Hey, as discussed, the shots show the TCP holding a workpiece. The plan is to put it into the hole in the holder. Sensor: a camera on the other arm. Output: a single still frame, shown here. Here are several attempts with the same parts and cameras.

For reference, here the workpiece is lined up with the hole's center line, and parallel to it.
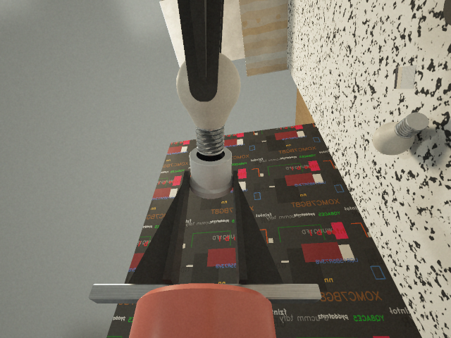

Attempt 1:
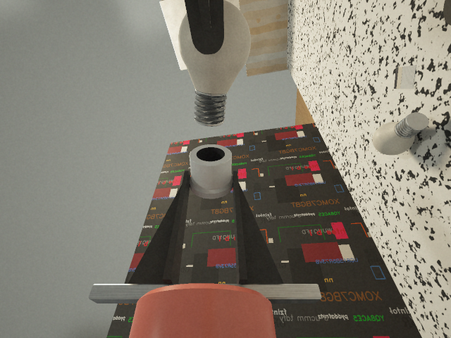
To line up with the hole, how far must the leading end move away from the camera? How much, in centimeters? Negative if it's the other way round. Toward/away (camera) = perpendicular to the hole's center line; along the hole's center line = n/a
0.23

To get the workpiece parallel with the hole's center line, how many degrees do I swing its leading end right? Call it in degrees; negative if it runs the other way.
6

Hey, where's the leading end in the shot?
(209, 120)

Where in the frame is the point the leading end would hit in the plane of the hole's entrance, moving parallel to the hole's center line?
(210, 155)

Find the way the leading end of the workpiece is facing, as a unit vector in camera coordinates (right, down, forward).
[-0.10, 0.82, 0.57]

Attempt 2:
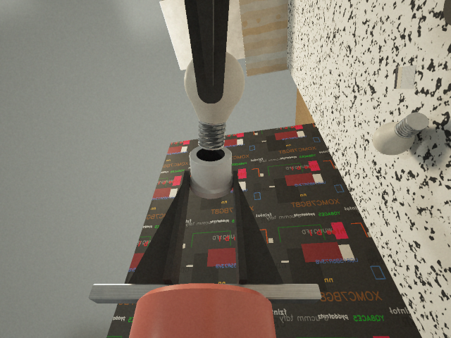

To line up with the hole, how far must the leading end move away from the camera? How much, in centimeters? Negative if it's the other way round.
-0.57

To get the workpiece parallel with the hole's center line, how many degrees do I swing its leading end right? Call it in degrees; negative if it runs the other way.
4

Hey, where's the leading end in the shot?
(211, 145)

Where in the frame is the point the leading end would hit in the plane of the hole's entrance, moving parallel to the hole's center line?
(211, 149)

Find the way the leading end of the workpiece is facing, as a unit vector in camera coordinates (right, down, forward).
[-0.08, 0.85, 0.52]

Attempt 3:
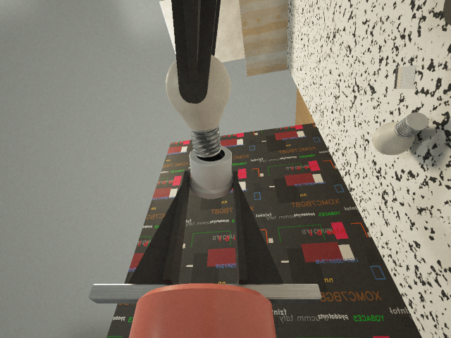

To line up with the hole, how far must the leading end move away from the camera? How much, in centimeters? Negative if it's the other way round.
0.14

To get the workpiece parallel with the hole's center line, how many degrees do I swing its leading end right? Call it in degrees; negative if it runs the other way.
-5

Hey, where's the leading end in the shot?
(207, 150)

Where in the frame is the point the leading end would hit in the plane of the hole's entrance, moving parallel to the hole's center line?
(207, 155)

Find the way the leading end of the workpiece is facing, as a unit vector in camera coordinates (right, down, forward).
[0.08, 0.82, 0.57]

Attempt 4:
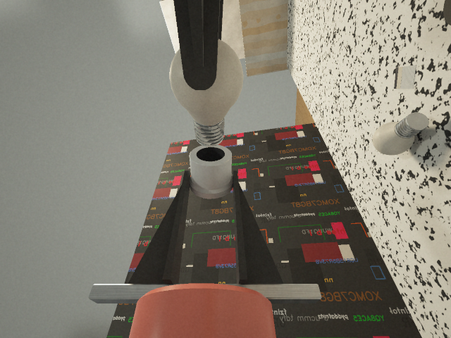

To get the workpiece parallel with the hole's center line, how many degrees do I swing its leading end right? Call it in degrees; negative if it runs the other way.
-1

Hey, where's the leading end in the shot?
(209, 136)

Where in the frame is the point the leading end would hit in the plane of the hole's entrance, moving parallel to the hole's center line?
(210, 153)

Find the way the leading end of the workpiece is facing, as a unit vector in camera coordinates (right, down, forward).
[-0.01, 0.57, 0.82]

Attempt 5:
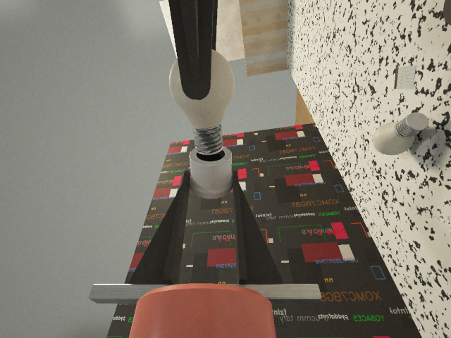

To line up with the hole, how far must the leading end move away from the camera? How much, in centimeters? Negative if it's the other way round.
0.16

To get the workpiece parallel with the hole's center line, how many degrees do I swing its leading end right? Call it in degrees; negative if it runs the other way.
-4

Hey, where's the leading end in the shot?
(209, 148)

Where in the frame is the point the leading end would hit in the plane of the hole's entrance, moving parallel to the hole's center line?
(209, 155)

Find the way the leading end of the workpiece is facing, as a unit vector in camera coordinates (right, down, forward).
[0.06, 0.82, 0.57]

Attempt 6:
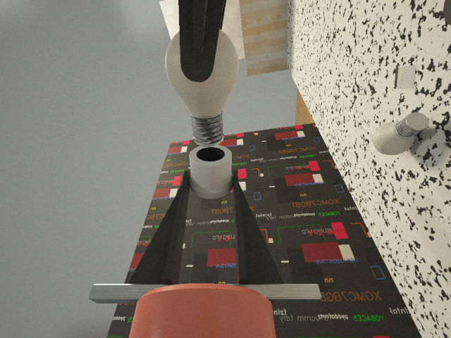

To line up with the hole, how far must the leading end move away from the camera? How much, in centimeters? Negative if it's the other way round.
0.78

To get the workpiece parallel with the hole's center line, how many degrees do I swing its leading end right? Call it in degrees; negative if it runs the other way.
-3

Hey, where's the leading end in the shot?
(208, 139)

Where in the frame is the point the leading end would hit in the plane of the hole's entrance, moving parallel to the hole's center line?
(209, 160)

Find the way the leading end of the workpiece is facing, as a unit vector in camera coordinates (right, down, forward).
[0.04, 0.79, 0.61]

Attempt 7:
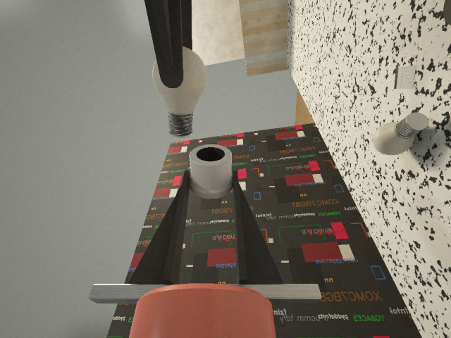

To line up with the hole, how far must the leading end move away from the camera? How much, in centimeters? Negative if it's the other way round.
-2.67

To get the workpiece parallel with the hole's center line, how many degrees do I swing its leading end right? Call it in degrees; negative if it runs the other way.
5

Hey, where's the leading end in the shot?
(180, 133)

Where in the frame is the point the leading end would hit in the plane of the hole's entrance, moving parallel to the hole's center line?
(181, 136)

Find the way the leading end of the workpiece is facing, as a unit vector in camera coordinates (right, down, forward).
[-0.09, 0.84, 0.53]
